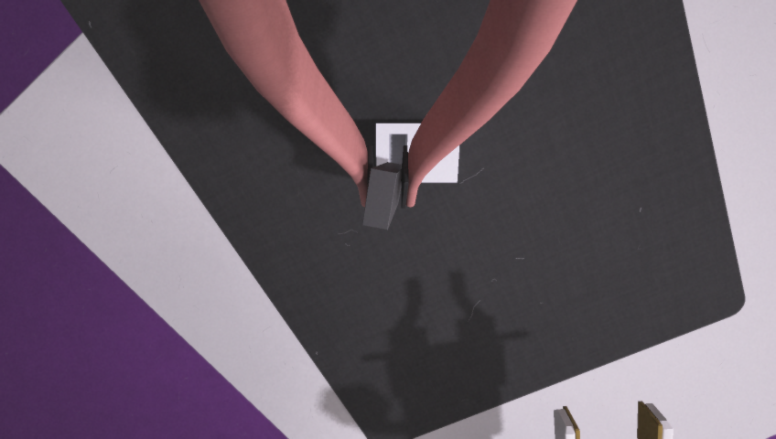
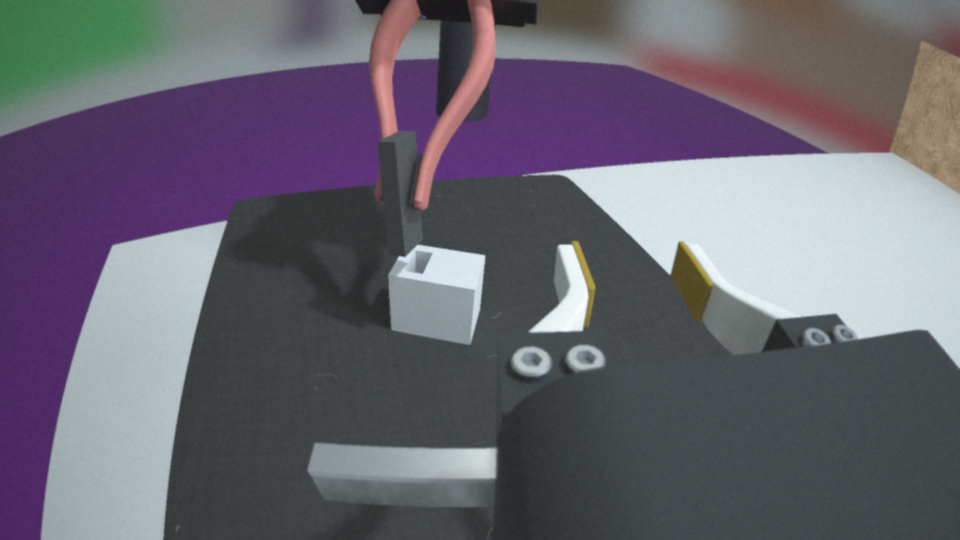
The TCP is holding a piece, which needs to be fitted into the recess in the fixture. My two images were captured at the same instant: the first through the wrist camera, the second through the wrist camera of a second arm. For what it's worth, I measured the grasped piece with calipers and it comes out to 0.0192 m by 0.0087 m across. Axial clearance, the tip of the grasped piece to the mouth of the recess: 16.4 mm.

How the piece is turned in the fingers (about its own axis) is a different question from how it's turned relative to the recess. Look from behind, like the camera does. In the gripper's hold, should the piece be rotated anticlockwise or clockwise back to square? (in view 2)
It should be rotated anticlockwise by 9 degrees.

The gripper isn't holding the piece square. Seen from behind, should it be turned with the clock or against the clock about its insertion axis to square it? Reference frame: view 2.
It should be turned against the clock.

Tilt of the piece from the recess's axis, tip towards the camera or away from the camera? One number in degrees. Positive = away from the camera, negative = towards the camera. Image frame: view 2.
-5

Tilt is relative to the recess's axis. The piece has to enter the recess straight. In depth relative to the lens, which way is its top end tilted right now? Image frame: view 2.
Away from the lens

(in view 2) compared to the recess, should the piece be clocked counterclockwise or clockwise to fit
counterclockwise

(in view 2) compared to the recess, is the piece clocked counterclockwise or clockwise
clockwise

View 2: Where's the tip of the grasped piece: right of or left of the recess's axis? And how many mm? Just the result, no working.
Left, 6 mm

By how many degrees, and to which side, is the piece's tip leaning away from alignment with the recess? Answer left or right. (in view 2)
4 degrees, right

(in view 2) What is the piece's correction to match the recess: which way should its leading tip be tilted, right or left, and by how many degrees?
Left, 4 degrees

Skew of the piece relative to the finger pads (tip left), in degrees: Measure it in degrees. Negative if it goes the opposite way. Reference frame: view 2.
-6

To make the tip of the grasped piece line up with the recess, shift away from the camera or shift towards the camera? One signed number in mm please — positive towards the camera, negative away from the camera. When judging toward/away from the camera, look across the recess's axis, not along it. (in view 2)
-12
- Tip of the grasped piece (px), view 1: (393, 182)
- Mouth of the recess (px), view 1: (397, 153)
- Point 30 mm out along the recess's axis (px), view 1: (400, 159)
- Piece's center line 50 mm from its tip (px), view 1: (381, 197)
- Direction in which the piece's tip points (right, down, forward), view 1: [0.10, -0.22, 0.97]
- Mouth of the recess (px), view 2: (419, 261)
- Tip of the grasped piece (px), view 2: (406, 247)
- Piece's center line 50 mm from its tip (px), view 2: (397, 147)
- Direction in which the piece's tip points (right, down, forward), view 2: [0.01, 0.87, 0.50]
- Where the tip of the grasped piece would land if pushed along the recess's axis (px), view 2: (406, 274)
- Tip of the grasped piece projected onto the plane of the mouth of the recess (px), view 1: (392, 177)
